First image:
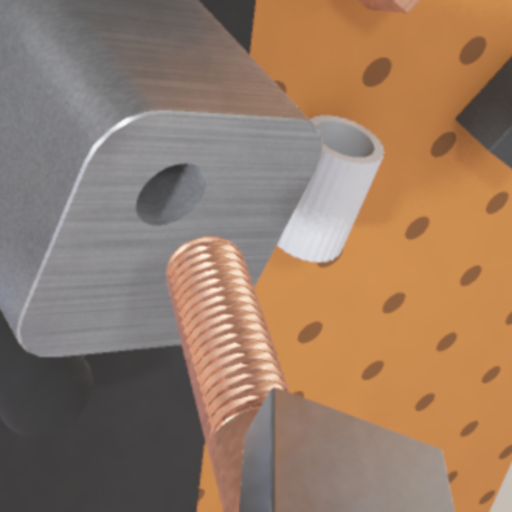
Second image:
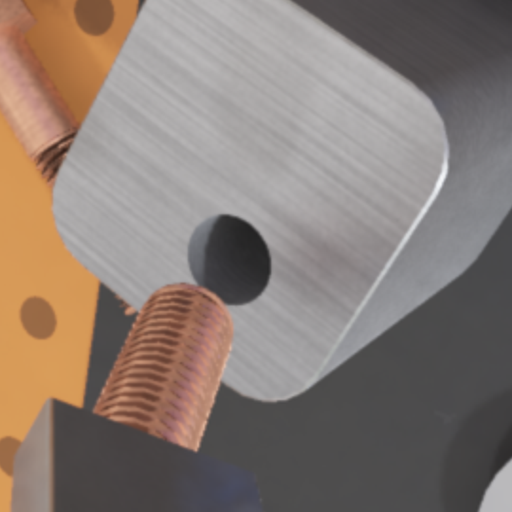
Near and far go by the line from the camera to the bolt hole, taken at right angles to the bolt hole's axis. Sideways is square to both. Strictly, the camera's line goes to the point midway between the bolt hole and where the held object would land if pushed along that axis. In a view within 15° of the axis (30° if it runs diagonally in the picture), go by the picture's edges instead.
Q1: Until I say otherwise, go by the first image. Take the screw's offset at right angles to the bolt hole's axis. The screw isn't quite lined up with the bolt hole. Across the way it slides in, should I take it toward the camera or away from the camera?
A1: away
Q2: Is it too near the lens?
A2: Yes
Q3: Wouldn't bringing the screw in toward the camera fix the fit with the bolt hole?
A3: No
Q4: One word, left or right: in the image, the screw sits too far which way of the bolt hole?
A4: left
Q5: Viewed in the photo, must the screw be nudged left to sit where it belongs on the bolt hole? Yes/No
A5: No
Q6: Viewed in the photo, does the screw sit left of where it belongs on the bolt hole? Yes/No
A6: Yes
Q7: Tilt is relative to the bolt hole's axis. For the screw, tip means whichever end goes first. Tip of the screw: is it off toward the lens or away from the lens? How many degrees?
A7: Away from the lens, 16°
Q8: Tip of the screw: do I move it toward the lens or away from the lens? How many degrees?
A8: Toward the lens, 16°
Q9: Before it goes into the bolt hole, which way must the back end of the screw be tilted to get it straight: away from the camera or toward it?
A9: The back end must be tilted 16° away from the camera.
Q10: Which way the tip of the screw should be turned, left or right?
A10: It should be turned to the left.
